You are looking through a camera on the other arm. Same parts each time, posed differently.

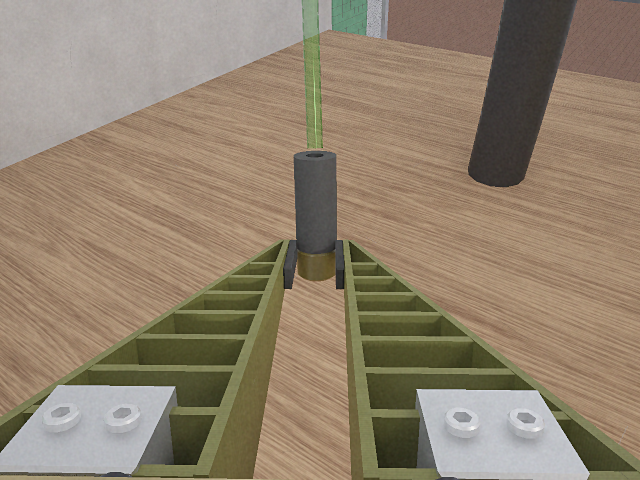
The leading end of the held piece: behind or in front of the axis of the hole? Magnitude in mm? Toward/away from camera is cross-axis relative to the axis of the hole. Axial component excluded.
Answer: Behind, 0.2 mm

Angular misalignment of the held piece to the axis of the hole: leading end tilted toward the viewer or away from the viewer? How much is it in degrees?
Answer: Toward, 10°

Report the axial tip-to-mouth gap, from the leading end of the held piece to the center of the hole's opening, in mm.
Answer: 2.3 mm

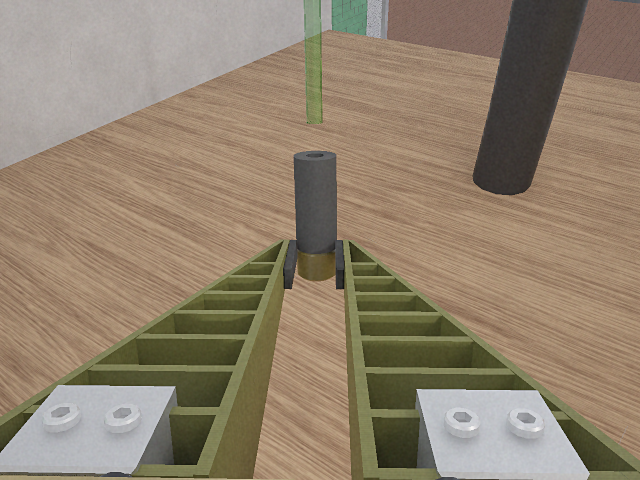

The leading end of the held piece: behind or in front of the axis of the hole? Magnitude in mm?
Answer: 0.0 mm

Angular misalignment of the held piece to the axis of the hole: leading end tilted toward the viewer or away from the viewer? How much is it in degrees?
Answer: 0°

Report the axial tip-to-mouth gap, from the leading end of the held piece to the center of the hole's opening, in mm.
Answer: 10.2 mm

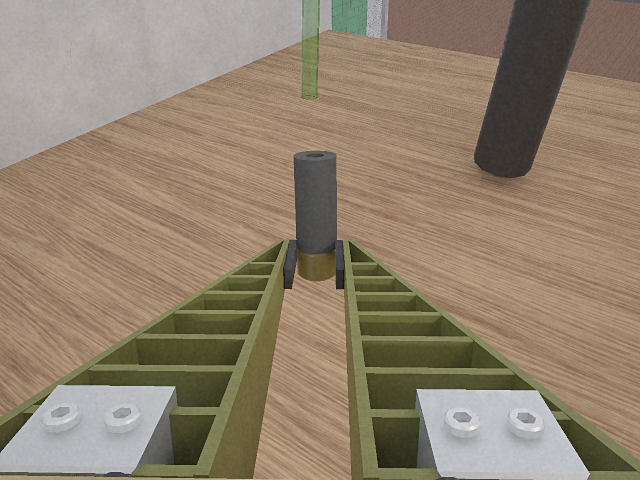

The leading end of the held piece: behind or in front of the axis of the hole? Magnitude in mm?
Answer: In front, 0.9 mm

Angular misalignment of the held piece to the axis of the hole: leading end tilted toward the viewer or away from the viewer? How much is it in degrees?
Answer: Away, 6°

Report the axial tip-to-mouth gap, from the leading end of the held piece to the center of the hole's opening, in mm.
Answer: 17.9 mm

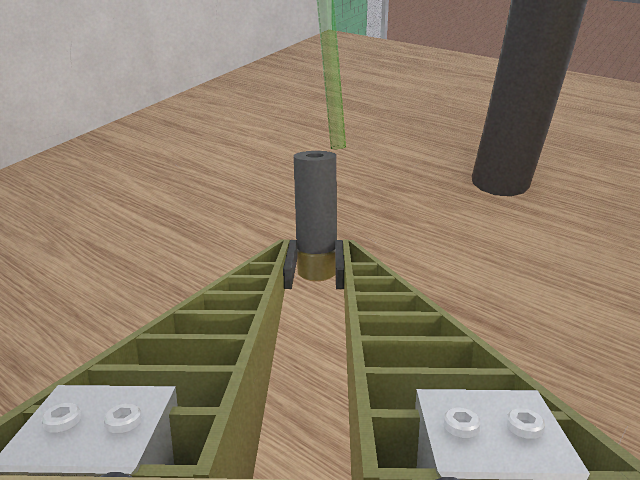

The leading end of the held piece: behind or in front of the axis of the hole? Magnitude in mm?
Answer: Behind, 1.7 mm

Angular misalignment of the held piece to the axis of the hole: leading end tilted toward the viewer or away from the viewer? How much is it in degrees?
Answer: Away, 1°

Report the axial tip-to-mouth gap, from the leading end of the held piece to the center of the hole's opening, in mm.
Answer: 2.1 mm

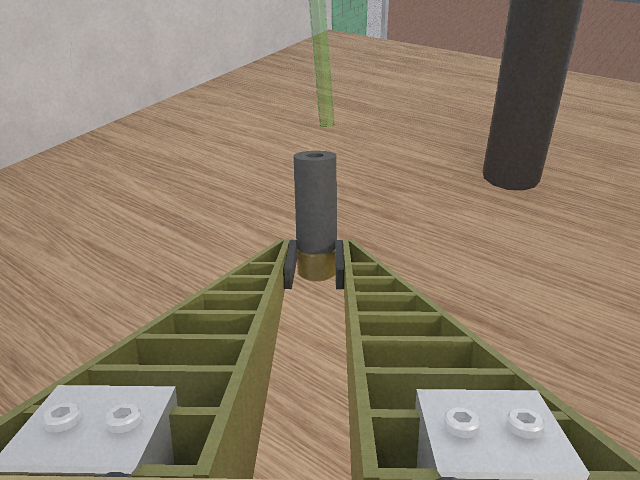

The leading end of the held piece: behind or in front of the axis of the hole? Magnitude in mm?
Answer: Behind, 7.4 mm

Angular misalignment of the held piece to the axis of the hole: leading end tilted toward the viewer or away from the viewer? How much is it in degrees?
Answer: 0°

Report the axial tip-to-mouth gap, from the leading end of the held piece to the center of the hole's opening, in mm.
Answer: 8.0 mm

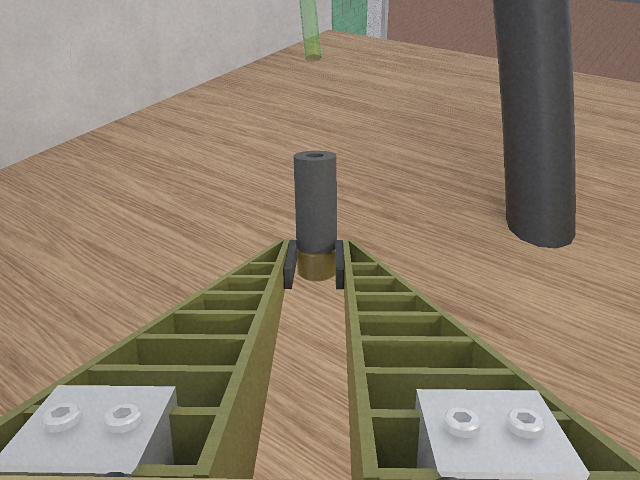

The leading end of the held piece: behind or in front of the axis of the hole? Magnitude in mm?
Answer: 0.0 mm

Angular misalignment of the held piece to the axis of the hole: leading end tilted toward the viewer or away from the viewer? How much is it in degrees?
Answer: Toward, 29°

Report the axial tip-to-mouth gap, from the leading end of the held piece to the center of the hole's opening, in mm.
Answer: 29.1 mm

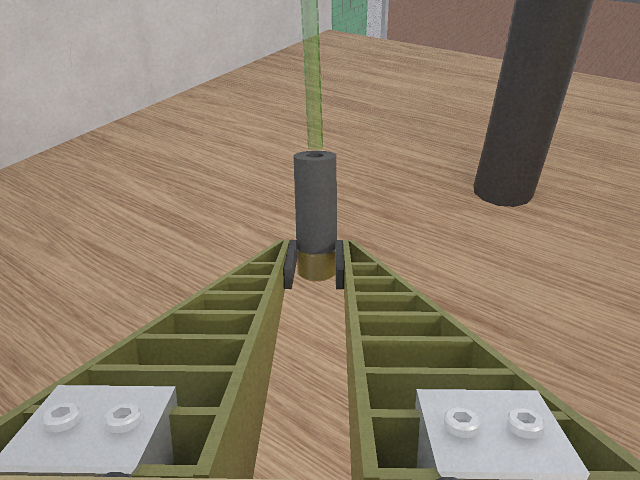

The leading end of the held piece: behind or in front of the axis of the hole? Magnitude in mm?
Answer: Behind, 3.3 mm

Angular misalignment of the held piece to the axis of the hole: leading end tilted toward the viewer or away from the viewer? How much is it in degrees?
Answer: Away, 4°

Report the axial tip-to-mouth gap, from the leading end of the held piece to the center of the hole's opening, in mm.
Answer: 1.7 mm

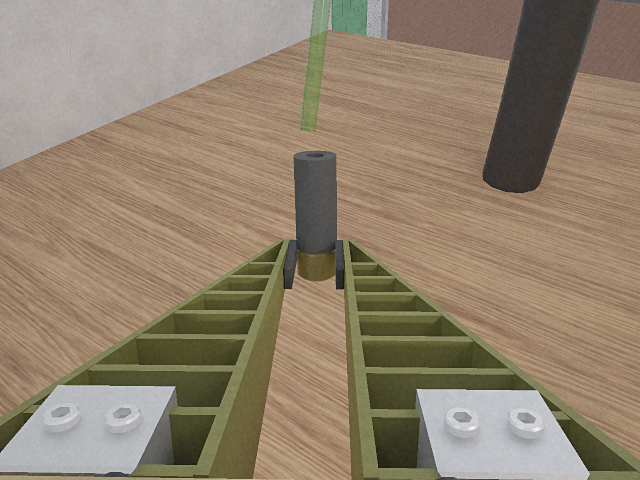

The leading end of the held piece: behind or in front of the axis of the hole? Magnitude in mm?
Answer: In front, 0.3 mm

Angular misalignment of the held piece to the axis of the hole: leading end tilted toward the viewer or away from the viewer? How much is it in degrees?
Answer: Toward, 3°

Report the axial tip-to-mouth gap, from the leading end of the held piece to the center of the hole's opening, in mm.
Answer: 8.0 mm
